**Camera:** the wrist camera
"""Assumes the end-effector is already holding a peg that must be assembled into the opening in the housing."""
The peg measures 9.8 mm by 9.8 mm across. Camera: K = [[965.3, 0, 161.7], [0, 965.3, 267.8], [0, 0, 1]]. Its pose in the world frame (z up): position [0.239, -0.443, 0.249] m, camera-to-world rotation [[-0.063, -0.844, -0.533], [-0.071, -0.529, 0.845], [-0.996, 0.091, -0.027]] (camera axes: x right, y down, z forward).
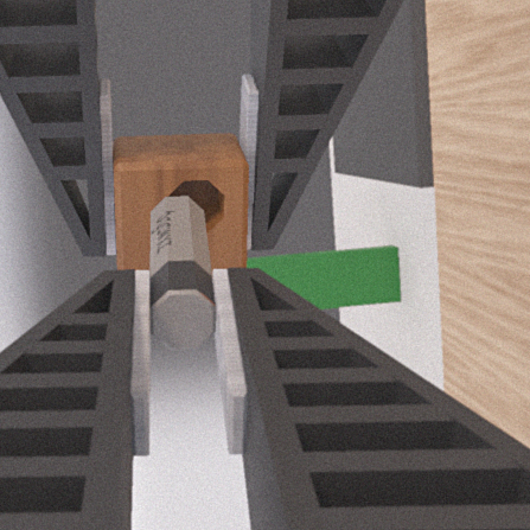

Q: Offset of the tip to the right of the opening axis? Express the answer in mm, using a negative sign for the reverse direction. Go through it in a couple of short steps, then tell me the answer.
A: Tip at x=177, y=220, opening at x=195, y=207
Gap along the axis ≈ 11.2 mm
Pushed straight in, it lands at x=173, y=199
Its miss has a component of 20.4 px to the left
Scale that way ≈ 5.09 px/mm
Offset = 20.4 / 5.09 = 4.0 mm
So: -4.0
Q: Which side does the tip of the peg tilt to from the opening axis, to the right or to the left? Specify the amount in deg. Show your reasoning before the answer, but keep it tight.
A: Tip at x=177, y=220
30 mm back along its center line: x=181, y=291
If it were straight, that would be at x=191, y=291
The difference has a component of 9.5 px to the left
At about 6.36 px/mm, that's 9.5 / 6.36 = 1.5 mm
Its back end leans asin(1.5 / 30) = 3° that way, so its tip points to the right
So: 3° right
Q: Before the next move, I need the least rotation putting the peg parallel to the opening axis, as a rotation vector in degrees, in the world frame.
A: [3, 0, 0]
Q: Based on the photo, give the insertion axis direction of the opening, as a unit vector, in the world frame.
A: [-0.13, 0.99, 0.00]
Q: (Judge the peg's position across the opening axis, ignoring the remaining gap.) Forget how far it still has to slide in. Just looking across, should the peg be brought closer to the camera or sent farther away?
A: farther away
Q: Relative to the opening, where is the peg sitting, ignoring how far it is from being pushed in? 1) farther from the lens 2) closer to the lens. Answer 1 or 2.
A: 2
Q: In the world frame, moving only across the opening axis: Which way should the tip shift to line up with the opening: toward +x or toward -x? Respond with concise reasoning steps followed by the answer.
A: Move to the right ≈ 4.0 mm, along [0.14, 0.01, -0.99]
Move away from the viewer ≈ 2.7 mm, along [-0.98, -0.13, -0.14]
x: 4.0 × 0.14 + 2.7 × -0.98 = -2.1 mm
So: -x
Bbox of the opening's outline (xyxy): [167, 180, 224, 234]
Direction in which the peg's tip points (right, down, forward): [-0.01, -0.42, 0.91]
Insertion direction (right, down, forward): [-0.06, -0.41, 0.91]
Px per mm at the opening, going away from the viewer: 4.7
